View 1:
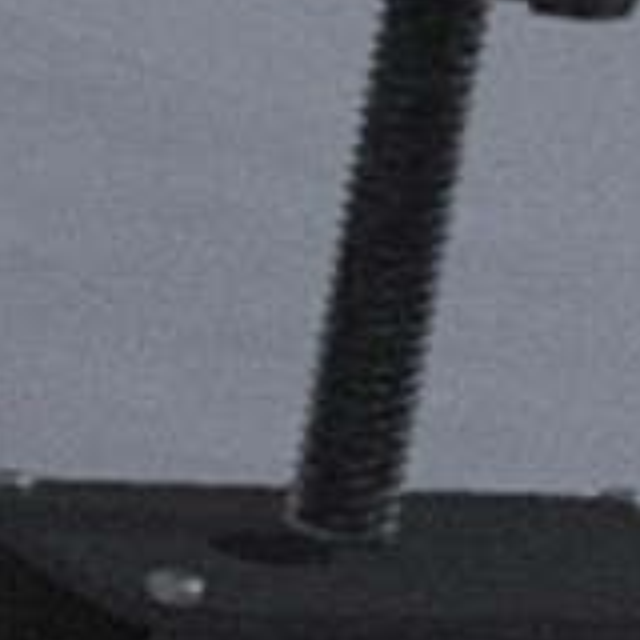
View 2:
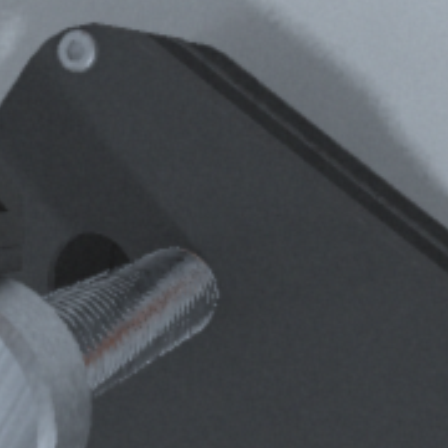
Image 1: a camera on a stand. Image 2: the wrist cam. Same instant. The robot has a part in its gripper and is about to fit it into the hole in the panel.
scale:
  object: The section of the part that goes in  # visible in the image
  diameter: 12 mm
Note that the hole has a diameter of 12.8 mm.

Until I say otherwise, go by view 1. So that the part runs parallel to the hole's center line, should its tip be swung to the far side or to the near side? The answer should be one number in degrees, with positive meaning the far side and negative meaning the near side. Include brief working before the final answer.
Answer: If it were straight, the part would be seen about 78° from end-on
It's seen about 77° from end-on
Its back end leans 78 - 77 = 1° to the near side, so its tip points to the far side
Answer: -1
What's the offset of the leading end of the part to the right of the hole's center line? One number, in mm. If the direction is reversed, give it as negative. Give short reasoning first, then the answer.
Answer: Tip at (338, 531), hole at (272, 550)
Gap along the axis ≈ 0.4 mm
Pushed straight in, it lands at (338, 535)
Its miss has a component of 63.7 px right
Scale that way ≈ 10.02 px/mm
Offset = 63.7 / 10.02 = 6.4 mm
Answer: 6.4
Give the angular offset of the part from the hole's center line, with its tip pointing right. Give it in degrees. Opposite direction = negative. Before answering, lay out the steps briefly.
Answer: Tip at (338, 531)
50 mm back along its center line: (427, 47)
If it were straight, that would be at (404, 42)
The difference has a component of 23.7 px right
At about 10.09 px/mm, that's 23.7 / 10.09 = 2.3 mm
Its back end leans asin(2.3 / 50) = 3° that way, so its tip points left
Answer: -3
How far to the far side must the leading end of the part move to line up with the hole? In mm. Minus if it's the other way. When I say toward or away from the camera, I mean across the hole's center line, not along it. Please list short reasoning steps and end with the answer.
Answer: View 1: tip at (338, 531), hole at (272, 550)
View 2: tip at (177, 291), hole at (90, 281)
Let g be the gap along the axis, d the offset away from view 1's camera, and s the offset to the right in view 1
s ≈ 6.4 mm
In view 1 it looks 2.7 mm out along the axis: 0.98 g + 0.21 d = 2.7
In view 2 it looks -10.6 mm out along the axis: 0.4 g - 0.9 d - 0.17 s = -10.6
Solving: g = 0.4 mm, d = 10.8 mm
Answer: -10.8
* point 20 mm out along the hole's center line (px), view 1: (298, 352)
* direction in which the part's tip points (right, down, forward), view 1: [-0.17, 0.97, 0.18]
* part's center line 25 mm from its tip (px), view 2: (106, 328)
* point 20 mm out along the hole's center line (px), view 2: (26, 299)
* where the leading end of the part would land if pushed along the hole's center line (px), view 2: (178, 291)
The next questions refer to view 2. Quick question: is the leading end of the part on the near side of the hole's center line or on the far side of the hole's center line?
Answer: near side
